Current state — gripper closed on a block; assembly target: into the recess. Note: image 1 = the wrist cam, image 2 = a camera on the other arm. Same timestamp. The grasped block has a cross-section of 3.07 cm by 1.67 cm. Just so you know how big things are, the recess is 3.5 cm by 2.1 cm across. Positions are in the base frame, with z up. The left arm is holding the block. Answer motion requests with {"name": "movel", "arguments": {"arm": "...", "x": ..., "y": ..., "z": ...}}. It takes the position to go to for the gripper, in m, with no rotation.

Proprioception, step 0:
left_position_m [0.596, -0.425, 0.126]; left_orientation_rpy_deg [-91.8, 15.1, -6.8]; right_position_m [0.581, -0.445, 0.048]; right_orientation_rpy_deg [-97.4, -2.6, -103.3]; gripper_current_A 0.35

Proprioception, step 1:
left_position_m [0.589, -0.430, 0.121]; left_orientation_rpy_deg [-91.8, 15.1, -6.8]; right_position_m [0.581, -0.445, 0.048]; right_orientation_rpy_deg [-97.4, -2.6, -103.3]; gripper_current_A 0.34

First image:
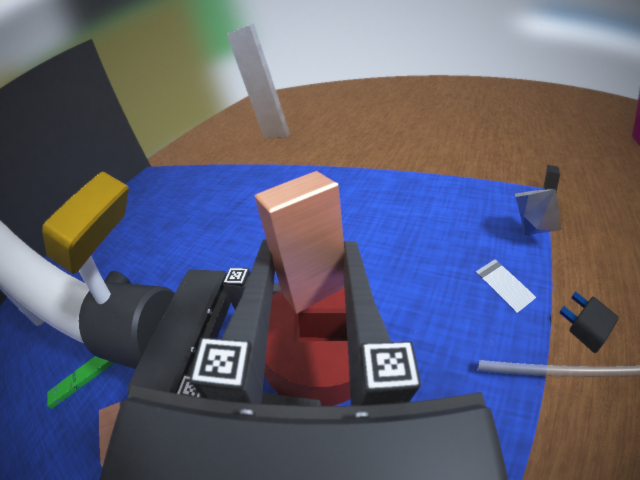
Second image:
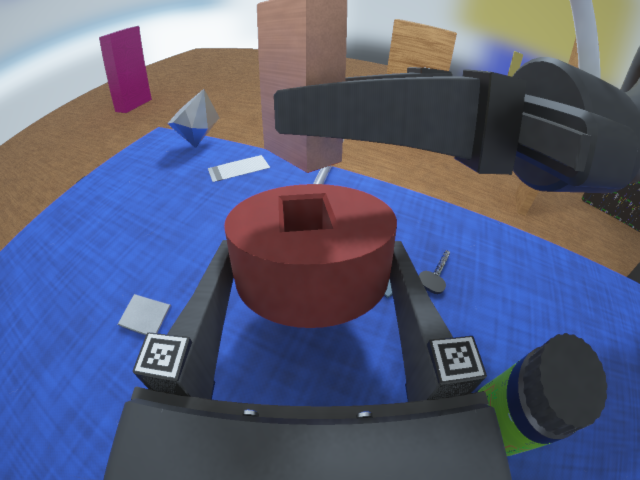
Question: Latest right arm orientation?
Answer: [-97.4, -2.6, -103.3]
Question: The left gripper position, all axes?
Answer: [0.589, -0.430, 0.121]
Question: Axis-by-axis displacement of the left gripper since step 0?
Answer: [-0.007, -0.005, -0.005]
